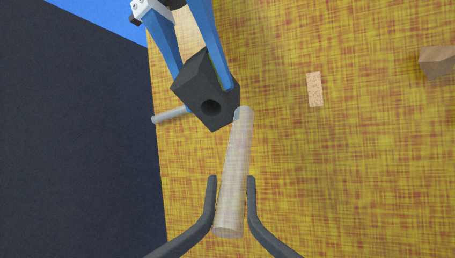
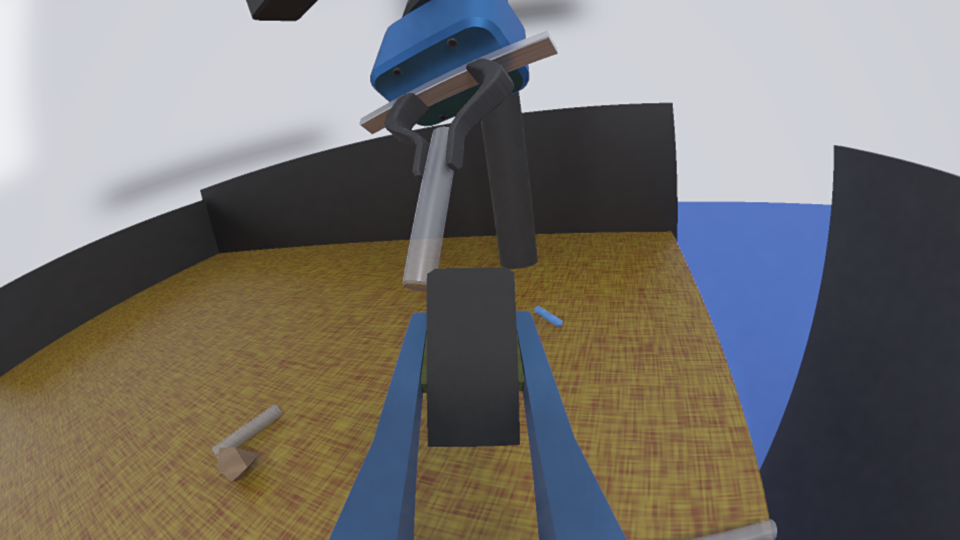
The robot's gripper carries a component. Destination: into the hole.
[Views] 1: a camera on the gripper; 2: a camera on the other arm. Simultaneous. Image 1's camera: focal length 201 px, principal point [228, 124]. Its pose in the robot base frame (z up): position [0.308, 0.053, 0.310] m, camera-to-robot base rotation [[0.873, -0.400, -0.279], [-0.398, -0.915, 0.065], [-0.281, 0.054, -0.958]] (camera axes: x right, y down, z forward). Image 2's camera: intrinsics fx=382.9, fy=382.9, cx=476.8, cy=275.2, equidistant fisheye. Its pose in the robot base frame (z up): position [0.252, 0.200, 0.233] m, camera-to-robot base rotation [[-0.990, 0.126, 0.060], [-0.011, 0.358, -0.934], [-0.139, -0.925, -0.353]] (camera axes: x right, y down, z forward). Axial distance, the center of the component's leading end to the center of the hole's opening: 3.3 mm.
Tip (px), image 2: [418, 287]
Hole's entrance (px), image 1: [211, 108]
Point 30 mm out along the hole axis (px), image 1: [204, 138]
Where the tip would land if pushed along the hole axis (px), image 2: [418, 296]

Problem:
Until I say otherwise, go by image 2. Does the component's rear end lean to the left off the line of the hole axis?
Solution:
No

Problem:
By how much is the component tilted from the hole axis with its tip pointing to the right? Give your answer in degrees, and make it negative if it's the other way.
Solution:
-8
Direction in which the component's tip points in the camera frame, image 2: [-0.12, 0.95, -0.30]
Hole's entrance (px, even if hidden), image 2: [465, 287]
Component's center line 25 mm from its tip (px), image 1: [240, 141]
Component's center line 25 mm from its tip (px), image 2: [428, 229]
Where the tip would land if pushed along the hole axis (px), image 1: [244, 109]
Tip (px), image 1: [244, 112]

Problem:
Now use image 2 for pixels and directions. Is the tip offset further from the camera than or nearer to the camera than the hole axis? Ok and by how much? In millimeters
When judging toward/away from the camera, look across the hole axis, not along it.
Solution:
14.5 mm further

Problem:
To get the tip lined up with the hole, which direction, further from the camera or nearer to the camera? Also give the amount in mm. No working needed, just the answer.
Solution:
14.5 mm nearer

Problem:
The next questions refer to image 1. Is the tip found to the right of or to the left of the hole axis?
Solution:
Right

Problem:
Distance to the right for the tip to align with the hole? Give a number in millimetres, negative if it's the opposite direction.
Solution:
-22.4
